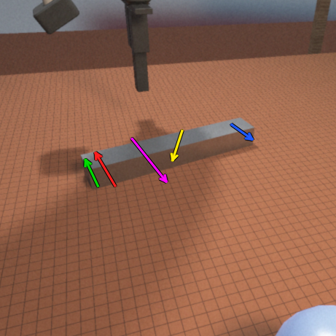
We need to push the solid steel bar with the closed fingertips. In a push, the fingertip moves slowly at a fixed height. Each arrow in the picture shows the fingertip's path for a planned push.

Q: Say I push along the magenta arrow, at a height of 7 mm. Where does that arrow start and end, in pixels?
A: From [132, 138] to [166, 181]

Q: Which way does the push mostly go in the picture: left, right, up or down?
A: down

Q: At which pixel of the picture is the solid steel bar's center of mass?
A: [174, 149]

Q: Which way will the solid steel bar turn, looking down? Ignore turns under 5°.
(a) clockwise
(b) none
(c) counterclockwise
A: c
